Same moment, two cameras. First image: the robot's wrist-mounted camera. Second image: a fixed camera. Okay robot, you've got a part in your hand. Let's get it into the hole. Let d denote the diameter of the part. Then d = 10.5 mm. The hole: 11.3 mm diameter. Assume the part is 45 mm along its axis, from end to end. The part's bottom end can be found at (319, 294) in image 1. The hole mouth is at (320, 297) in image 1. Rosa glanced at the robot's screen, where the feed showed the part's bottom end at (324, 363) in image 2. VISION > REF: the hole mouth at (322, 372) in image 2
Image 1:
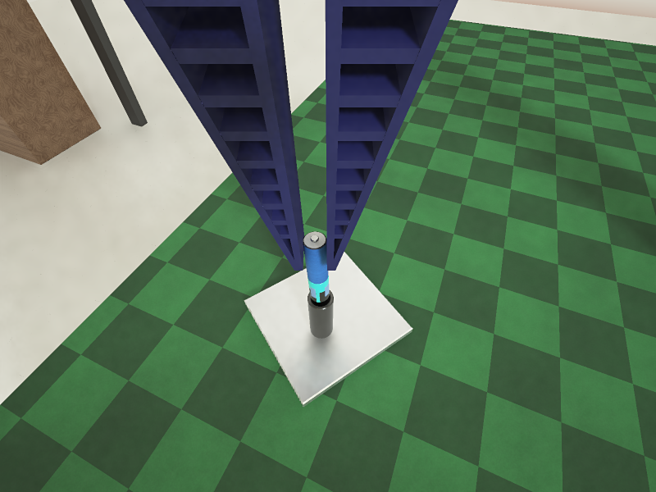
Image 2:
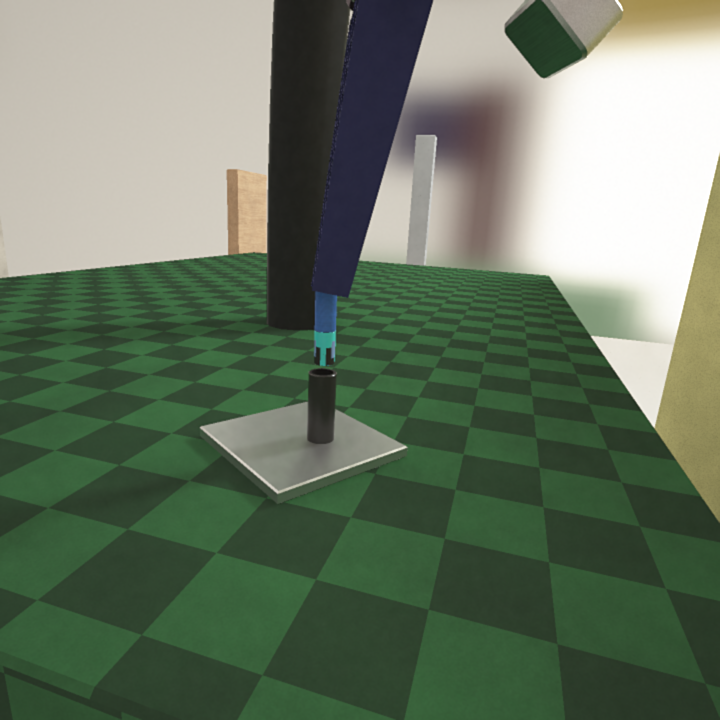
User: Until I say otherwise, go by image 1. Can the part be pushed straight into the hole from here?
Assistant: No. Shift the part 1 mm further from the camera. Then push it straight in.
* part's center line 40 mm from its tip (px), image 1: (315, 245)
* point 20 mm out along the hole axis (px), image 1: (319, 276)
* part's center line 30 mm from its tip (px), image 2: (325, 305)
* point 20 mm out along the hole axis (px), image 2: (324, 333)
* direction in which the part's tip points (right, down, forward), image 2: [-0.05, 0.95, 0.30]
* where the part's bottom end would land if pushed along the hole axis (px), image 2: (324, 372)
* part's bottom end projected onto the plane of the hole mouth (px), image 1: (319, 298)
